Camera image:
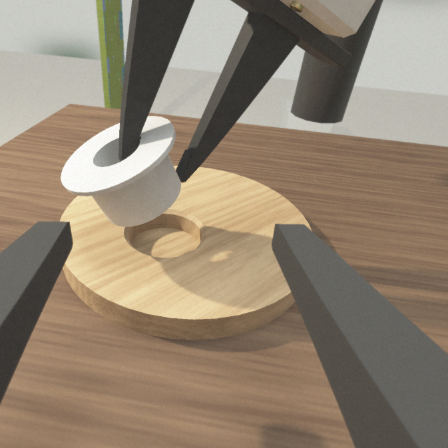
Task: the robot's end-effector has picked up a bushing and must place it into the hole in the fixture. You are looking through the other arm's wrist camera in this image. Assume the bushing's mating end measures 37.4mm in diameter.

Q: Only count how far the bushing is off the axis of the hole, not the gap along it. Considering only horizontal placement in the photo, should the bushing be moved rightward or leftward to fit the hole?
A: It should be moved rightward.
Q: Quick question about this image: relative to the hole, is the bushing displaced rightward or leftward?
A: It's displaced leftward.
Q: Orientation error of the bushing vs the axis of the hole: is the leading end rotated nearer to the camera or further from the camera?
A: Further
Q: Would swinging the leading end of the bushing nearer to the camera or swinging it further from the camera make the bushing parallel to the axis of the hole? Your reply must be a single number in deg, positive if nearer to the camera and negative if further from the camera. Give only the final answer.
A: 6.9
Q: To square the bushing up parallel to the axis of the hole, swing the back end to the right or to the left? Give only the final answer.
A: Right
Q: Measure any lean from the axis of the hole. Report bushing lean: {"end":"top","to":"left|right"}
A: {"end":"top","to":"left"}
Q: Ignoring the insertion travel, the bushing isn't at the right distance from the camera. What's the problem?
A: It's too close to the camera.
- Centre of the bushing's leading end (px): x=143, y=196
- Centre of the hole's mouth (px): x=165, y=230
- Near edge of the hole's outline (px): x=166, y=254
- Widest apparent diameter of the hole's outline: 74 px
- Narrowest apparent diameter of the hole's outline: 44 px
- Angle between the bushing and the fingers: 47.4 deg
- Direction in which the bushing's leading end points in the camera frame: [0.33, 0.67, 0.66]
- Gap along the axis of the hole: 22.1 mm
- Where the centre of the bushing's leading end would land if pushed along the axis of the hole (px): x=143, y=235
